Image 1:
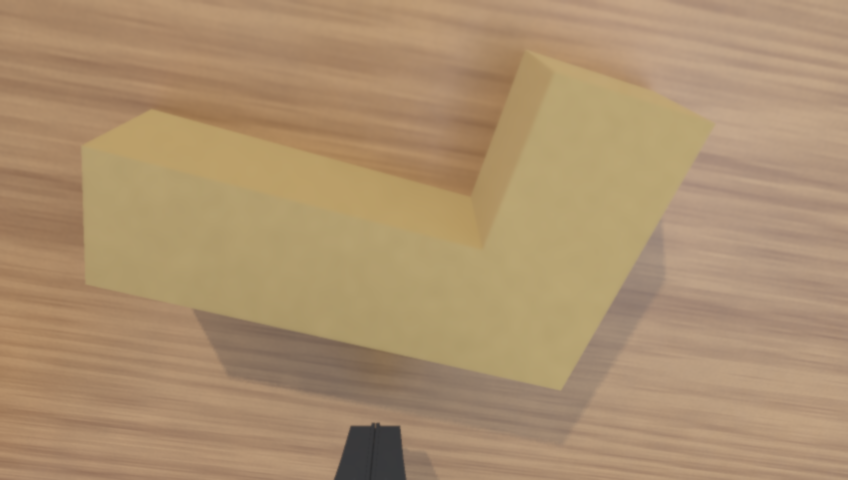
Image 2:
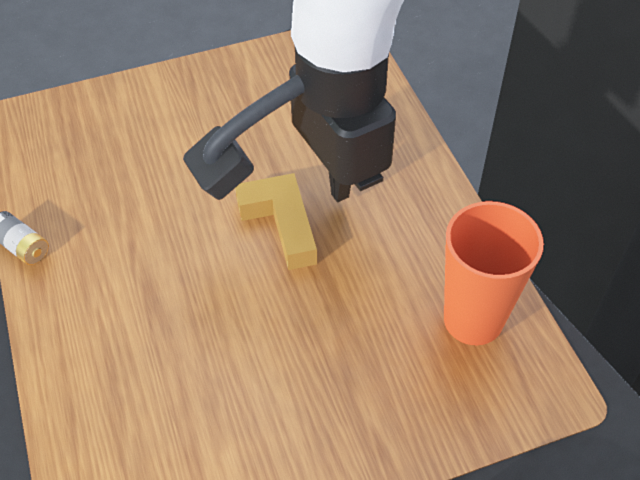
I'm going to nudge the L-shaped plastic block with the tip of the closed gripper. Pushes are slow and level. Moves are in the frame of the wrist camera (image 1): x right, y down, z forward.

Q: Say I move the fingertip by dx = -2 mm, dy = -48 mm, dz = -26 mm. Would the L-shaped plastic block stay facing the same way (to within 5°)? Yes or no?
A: No
